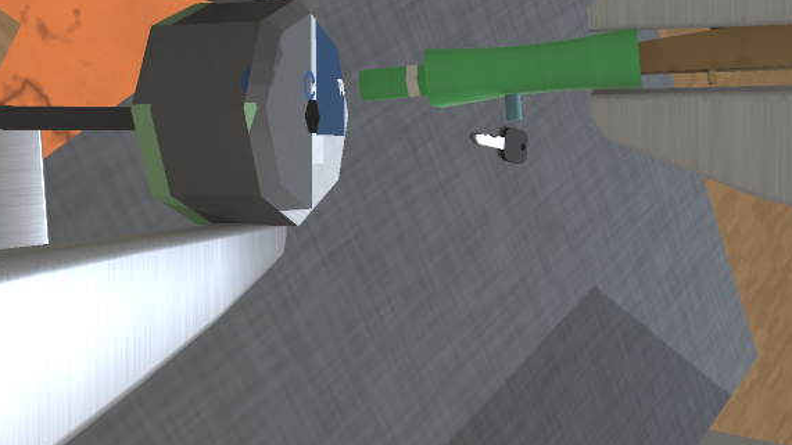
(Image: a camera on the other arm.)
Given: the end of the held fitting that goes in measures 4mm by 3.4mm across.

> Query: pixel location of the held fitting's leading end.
(363, 86)
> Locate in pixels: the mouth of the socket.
(312, 116)
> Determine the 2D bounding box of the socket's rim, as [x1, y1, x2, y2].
[305, 99, 319, 132]
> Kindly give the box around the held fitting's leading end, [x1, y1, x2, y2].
[358, 71, 367, 101]
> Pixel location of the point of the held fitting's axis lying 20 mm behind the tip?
(534, 69)
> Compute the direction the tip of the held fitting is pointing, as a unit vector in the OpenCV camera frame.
[-0.98, 0.08, 0.18]
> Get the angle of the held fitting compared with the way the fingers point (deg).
7
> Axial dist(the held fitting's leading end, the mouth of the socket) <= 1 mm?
No
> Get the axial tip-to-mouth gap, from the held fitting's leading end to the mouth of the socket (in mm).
9.0
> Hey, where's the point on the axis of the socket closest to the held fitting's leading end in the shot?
(381, 115)
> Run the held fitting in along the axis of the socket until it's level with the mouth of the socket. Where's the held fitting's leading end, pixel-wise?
(291, 87)
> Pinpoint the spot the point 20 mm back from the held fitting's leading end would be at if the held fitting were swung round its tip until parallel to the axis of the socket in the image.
(533, 82)
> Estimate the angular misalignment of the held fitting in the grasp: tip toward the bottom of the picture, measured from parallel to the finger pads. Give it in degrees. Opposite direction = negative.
4
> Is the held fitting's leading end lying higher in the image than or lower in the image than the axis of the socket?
Higher
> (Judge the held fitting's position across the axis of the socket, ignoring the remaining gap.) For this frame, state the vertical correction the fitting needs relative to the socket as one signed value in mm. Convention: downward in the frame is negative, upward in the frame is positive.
-3.5 mm
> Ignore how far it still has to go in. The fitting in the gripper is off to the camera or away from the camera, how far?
To the camera, 6.0 mm.
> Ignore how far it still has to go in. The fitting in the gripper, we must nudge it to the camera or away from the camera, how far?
Away from the camera, 6.0 mm.
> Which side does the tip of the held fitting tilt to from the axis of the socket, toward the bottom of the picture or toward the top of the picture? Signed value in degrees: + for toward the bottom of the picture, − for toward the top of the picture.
4
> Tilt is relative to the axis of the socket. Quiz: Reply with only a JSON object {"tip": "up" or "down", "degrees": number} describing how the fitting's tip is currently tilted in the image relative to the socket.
{"tip": "down", "degrees": 4}
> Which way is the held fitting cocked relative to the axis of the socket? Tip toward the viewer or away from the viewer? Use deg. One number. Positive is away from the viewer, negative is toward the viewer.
-5
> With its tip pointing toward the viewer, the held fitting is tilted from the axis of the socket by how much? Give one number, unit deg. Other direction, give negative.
5
